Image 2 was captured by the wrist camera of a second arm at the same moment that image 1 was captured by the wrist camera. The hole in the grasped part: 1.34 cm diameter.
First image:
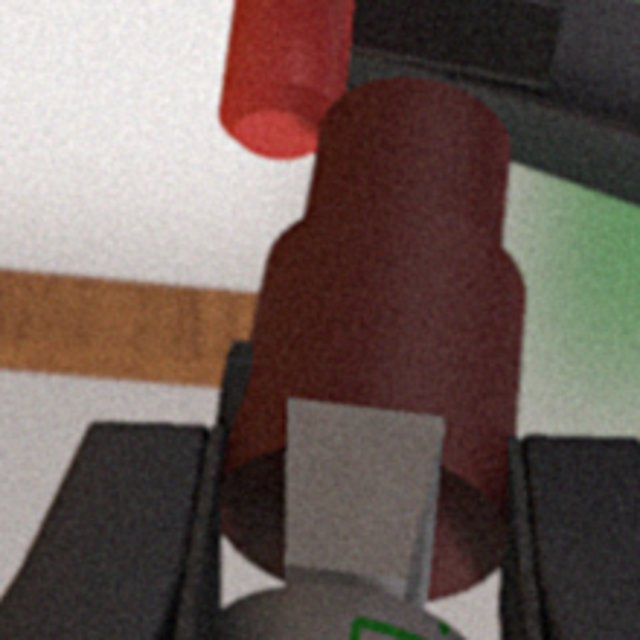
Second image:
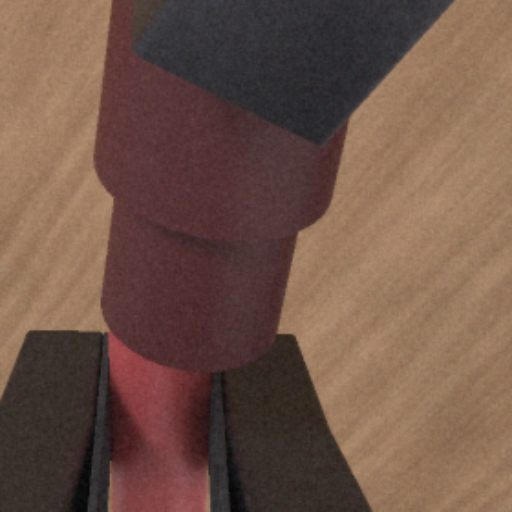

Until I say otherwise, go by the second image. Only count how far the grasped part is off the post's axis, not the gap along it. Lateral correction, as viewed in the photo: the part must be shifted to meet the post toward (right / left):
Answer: Left
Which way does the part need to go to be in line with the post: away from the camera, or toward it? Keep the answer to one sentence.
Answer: It needs to go away from the camera.
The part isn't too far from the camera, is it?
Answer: No, it isn't.
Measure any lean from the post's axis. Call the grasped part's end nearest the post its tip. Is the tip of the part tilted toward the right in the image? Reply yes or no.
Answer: no
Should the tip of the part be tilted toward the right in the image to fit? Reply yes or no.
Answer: yes
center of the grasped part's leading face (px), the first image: (414, 143)
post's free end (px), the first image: (277, 136)
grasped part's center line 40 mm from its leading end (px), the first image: (361, 518)
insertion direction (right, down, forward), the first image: [0.06, -0.75, 0.66]
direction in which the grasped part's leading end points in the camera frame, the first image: [0.12, -0.66, 0.74]
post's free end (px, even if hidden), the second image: (162, 242)
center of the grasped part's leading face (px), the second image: (189, 312)
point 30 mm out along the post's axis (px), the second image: (164, 7)
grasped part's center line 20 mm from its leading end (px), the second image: (217, 143)
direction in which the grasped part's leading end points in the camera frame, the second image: [-0.12, 0.90, 0.41]
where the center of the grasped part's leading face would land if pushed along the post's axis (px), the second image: (188, 325)
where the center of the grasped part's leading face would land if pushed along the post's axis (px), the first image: (415, 127)
